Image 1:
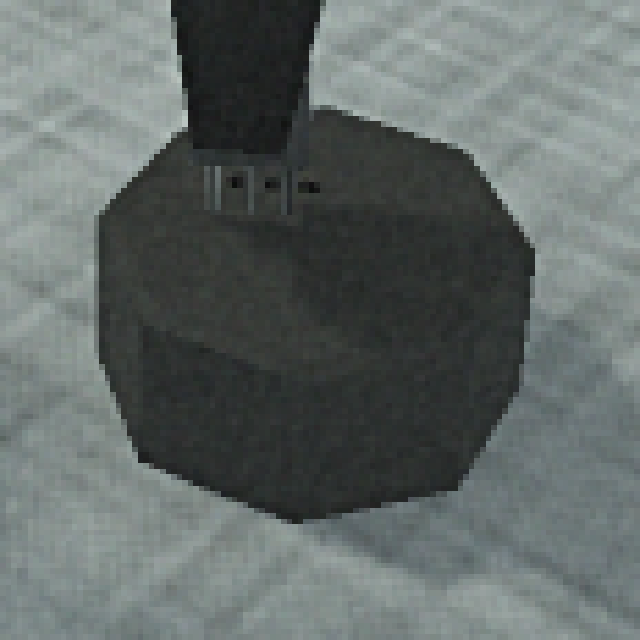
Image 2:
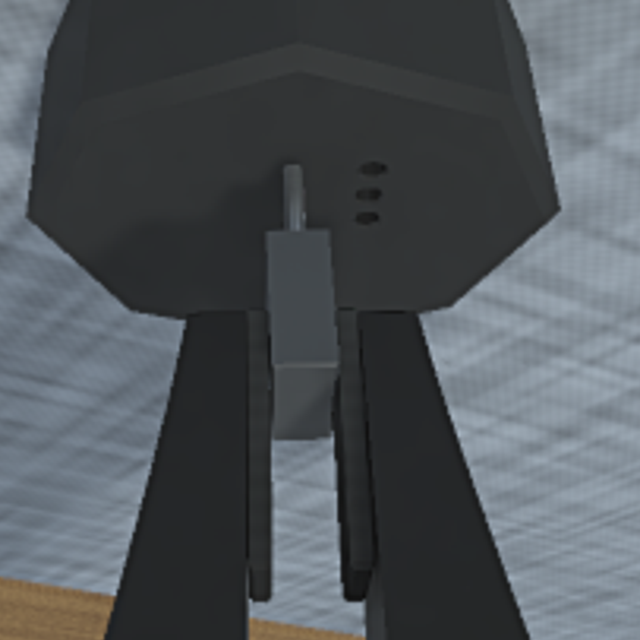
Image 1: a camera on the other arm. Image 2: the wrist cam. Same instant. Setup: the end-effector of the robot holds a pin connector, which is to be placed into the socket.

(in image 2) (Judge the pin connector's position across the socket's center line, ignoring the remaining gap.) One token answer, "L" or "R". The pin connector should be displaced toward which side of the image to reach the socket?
R
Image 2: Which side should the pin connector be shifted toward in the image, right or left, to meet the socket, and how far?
Right, 8 mm
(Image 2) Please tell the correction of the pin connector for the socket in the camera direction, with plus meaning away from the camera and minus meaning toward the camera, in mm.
+4 mm
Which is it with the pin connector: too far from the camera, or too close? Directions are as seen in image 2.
Too close to the camera, 4 mm.
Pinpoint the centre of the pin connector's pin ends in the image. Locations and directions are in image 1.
(250,209)
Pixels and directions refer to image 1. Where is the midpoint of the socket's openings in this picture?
(274,183)
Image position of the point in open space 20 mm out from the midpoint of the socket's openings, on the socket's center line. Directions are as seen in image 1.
(280,68)
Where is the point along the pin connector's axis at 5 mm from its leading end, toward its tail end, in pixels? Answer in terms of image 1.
(250,179)
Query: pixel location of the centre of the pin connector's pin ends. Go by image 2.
(291,197)
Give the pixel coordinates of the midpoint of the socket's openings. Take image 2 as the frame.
(369,196)
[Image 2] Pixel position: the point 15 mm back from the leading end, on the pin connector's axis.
(298,324)
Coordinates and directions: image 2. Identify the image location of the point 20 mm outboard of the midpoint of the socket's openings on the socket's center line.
(384,369)
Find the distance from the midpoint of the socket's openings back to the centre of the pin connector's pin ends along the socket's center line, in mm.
2
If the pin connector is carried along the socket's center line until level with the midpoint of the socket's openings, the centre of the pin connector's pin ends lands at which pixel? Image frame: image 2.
(291,183)
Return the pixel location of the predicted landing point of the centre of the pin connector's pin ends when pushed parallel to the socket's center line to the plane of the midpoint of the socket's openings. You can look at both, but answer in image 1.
(249,219)
